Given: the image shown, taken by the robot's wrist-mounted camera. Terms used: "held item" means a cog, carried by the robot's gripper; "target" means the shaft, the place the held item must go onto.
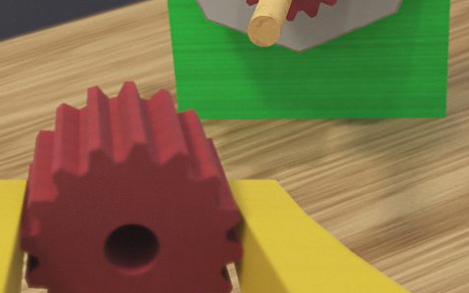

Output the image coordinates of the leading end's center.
(123, 172)
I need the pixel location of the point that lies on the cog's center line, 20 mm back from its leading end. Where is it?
(130, 241)
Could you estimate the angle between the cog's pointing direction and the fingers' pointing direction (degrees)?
0.0°
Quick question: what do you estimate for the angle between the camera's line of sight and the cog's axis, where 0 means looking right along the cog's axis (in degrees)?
20.9°
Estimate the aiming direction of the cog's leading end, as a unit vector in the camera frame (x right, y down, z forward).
[0.00, -0.40, 0.92]
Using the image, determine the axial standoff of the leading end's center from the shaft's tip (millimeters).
46.1 mm
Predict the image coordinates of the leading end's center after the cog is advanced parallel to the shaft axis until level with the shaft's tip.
(196, 36)
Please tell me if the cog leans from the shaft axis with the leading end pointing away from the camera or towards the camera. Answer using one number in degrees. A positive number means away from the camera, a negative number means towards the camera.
13.8
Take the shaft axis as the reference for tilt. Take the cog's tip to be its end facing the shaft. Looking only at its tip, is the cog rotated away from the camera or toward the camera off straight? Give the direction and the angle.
Away from the camera, 13.8°
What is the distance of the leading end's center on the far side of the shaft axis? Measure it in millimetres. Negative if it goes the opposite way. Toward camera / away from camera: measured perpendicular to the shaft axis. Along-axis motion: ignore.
5.4
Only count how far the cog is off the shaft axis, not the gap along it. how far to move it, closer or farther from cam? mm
closer, 5.4 mm
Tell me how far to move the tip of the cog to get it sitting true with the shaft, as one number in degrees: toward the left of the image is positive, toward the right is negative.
-12.7°
